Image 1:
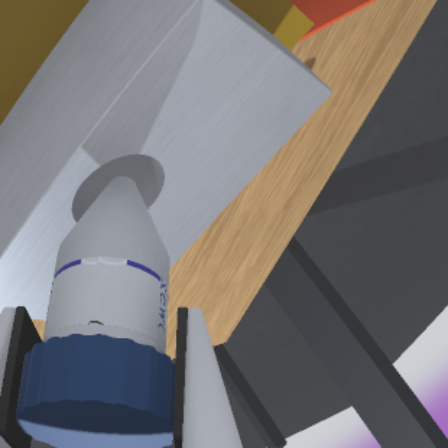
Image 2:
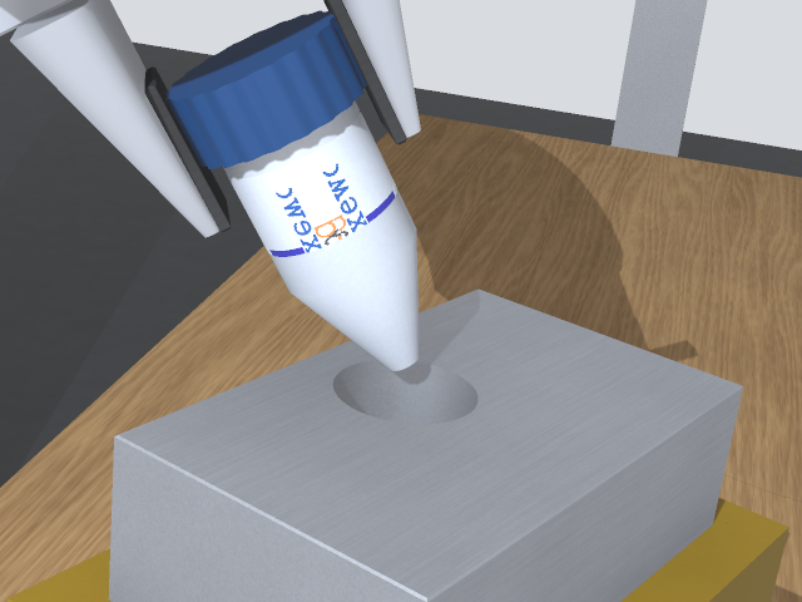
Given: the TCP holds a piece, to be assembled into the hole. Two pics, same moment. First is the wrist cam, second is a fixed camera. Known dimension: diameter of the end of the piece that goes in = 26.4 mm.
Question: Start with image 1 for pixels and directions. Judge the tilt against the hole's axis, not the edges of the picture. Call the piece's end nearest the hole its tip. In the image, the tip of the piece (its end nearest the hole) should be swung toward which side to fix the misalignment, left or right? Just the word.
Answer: left
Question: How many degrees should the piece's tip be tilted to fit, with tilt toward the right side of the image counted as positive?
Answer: -29°
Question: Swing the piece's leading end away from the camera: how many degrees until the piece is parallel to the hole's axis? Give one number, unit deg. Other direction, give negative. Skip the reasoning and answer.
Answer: -11
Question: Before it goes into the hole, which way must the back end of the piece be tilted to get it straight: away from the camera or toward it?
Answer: The back end must be tilted 11° away from the camera.
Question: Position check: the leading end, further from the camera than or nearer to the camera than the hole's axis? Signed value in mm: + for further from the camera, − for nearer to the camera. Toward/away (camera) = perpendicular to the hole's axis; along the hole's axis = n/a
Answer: -6
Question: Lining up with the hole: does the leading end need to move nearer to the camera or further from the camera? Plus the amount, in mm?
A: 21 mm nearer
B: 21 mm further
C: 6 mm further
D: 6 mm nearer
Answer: C
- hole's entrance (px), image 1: (119, 194)
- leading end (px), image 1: (123, 184)
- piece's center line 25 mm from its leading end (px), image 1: (113, 264)
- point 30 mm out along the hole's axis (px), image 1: (172, 276)
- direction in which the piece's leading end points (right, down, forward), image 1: [0.00, -0.83, 0.55]
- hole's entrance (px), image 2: (405, 390)
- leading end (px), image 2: (404, 361)
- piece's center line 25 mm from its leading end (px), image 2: (348, 251)
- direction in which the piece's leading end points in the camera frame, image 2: [0.41, 0.83, 0.38]
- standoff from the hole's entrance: 3 mm
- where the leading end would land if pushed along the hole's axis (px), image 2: (402, 375)
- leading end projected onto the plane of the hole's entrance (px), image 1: (118, 177)
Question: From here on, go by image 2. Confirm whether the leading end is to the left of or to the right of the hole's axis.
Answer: left
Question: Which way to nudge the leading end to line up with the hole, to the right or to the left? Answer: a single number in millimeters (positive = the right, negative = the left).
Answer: +1
